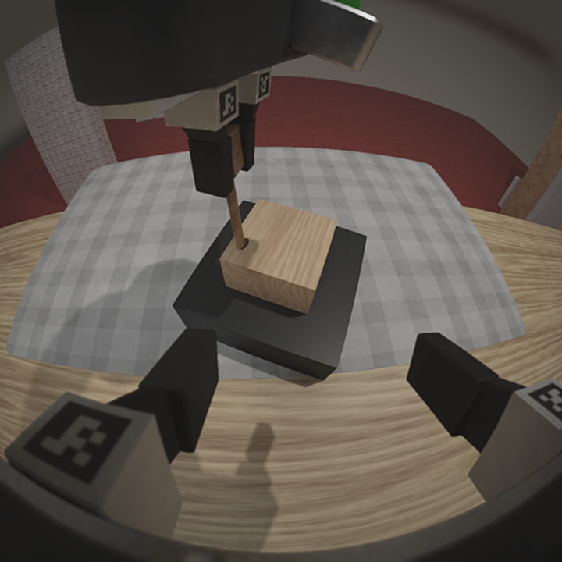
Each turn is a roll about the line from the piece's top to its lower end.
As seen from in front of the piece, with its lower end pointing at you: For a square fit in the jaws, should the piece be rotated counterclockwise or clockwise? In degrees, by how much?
9° counterclockwise
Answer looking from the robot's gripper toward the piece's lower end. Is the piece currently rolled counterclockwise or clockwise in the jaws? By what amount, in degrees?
9° counterclockwise
